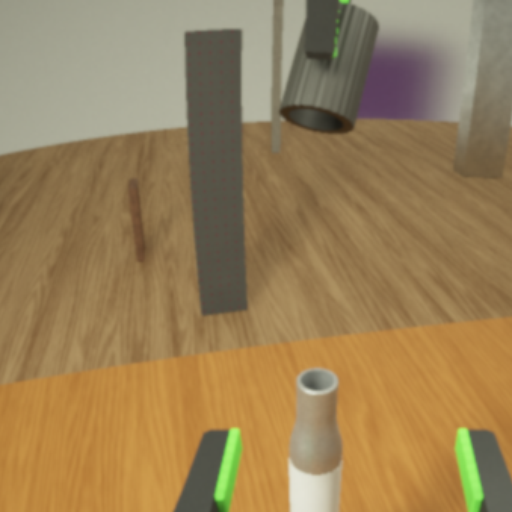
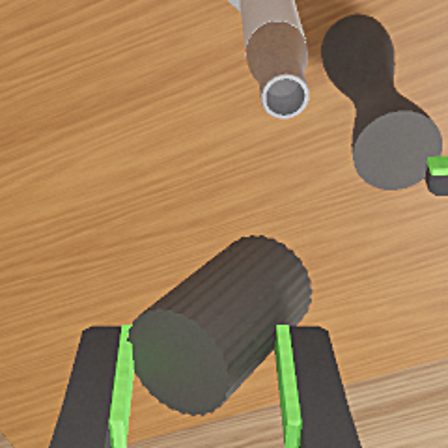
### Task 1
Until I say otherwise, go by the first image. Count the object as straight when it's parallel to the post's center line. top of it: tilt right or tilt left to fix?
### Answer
left

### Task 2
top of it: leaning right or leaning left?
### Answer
right

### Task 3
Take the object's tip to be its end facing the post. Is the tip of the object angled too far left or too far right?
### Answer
Too far left

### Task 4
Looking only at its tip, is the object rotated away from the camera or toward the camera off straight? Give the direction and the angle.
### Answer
Toward the camera, 31°

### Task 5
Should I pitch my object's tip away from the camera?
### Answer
Yes.

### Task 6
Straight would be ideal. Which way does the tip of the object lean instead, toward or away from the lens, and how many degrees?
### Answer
Toward the lens, 31°

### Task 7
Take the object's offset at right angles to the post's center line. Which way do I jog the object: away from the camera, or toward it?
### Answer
toward

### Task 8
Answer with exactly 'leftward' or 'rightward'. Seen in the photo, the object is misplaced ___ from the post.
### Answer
leftward
